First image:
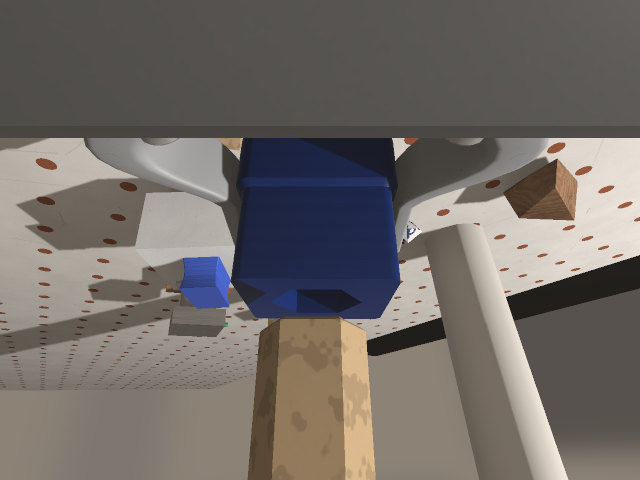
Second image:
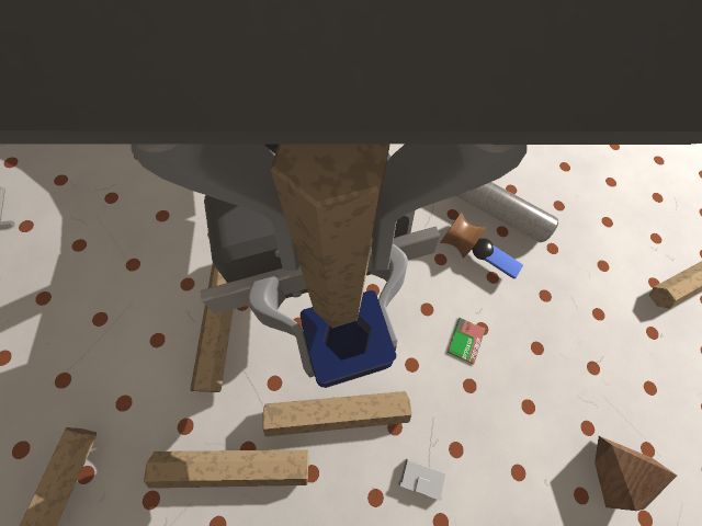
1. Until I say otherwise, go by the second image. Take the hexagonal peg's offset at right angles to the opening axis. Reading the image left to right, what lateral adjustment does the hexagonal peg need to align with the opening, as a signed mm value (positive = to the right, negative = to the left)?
+3.5 mm
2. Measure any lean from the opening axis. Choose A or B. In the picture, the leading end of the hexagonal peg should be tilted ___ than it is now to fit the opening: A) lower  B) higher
B
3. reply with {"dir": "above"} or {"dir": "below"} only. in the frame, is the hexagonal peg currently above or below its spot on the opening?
{"dir": "above"}
